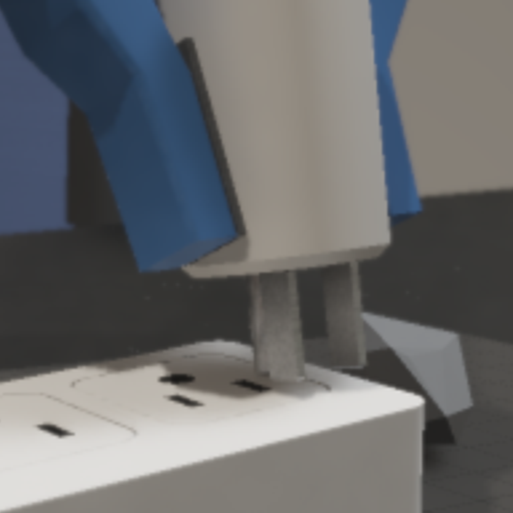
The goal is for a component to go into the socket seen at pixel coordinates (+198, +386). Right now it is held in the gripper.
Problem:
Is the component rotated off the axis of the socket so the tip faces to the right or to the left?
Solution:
right
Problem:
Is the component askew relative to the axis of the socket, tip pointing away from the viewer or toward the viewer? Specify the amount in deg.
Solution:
9 deg toward
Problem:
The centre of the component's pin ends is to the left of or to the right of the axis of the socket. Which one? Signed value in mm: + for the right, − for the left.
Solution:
+15.0
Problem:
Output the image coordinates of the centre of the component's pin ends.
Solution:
(296, 373)
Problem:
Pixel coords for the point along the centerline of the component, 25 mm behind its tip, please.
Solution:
(279, 208)
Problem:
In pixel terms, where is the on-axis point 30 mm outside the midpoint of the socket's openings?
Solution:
(193, 189)
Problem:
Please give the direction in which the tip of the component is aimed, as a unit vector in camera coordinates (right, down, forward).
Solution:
[0.12, 0.97, 0.20]
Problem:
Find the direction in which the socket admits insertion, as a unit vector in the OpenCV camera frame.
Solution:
[0.04, 0.93, 0.36]
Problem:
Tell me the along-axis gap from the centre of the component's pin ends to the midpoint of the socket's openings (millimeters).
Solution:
1.6
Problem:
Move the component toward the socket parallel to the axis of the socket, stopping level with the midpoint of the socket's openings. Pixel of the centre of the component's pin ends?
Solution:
(296, 383)
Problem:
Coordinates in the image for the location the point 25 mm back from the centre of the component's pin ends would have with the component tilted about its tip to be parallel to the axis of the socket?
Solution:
(295, 209)
